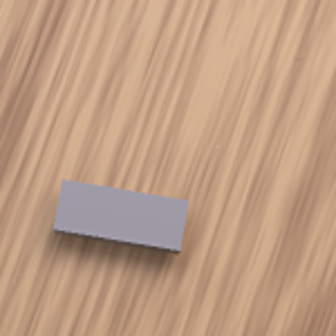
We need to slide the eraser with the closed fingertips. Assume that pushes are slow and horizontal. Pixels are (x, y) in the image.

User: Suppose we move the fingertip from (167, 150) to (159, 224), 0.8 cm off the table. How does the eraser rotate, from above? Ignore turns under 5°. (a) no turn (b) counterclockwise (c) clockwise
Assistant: c

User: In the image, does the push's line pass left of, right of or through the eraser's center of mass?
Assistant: Right of it

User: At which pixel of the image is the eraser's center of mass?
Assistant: (121, 217)

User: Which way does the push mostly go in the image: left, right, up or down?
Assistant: down
